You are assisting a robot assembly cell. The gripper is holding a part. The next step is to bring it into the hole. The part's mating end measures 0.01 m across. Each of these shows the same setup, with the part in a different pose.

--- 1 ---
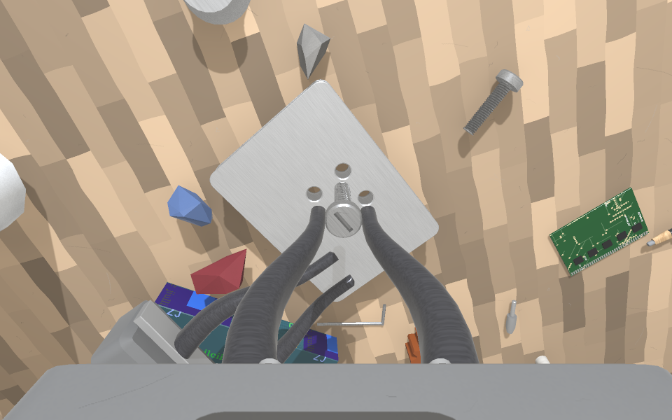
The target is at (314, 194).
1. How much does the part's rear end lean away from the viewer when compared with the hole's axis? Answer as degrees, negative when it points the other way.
-0.3
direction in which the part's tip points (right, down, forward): [0.00, -0.40, 0.92]

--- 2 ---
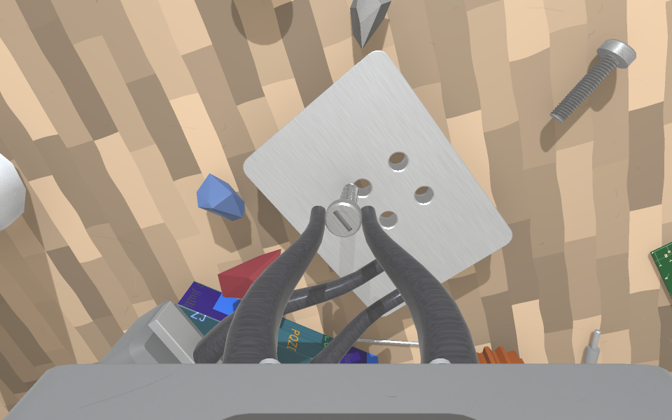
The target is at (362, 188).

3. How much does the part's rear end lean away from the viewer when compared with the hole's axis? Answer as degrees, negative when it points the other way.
-1.1
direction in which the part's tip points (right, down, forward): [0.12, -0.37, 0.92]

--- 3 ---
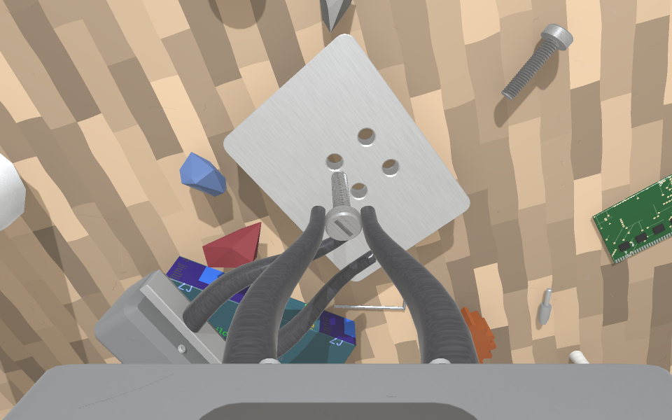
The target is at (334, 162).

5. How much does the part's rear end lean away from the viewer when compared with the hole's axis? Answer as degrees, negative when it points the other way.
13.1
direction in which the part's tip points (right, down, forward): [-0.04, -0.61, 0.79]

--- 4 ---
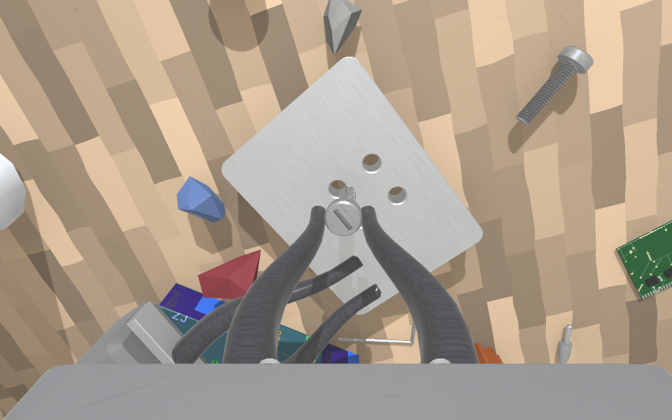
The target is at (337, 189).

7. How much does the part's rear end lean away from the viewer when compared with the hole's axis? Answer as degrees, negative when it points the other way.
-2.9
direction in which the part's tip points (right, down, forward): [0.09, -0.32, 0.94]

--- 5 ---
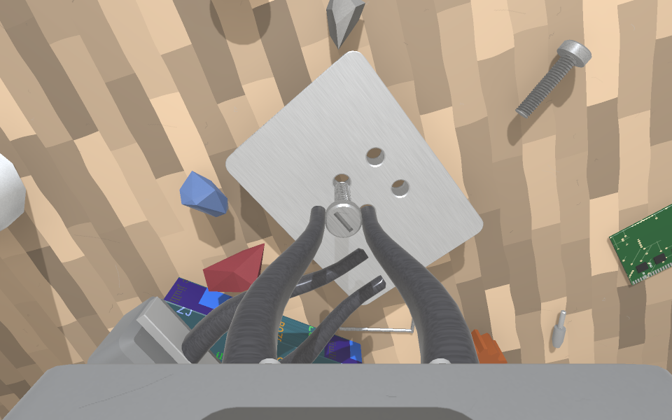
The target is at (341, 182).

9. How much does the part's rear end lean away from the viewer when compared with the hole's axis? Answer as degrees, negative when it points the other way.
0.0
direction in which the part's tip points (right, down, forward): [0.00, -0.40, 0.92]

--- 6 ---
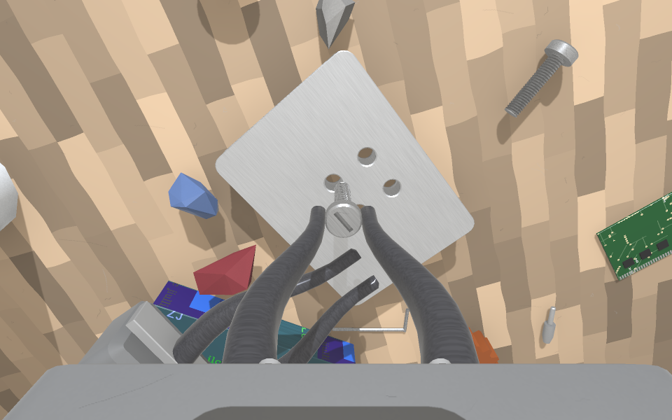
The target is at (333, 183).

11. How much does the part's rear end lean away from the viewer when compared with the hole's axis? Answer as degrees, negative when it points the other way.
-0.2
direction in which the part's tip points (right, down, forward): [0.00, -0.40, 0.92]

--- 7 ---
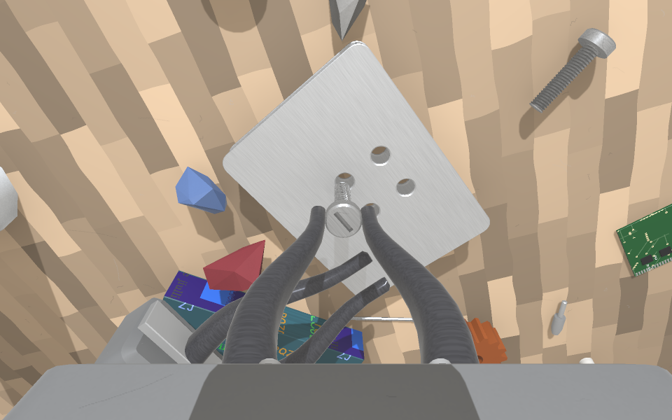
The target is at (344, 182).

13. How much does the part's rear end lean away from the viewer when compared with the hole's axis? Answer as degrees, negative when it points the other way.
-5.8
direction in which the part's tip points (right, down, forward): [0.00, -0.40, 0.92]

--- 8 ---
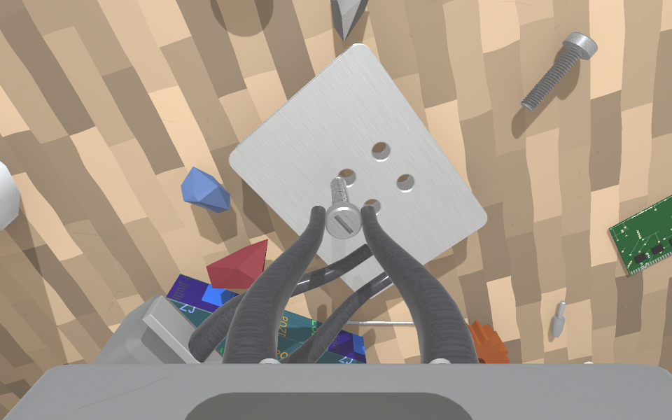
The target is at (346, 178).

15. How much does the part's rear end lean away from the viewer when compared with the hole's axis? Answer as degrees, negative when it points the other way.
4.1
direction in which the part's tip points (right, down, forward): [-0.05, -0.48, 0.87]
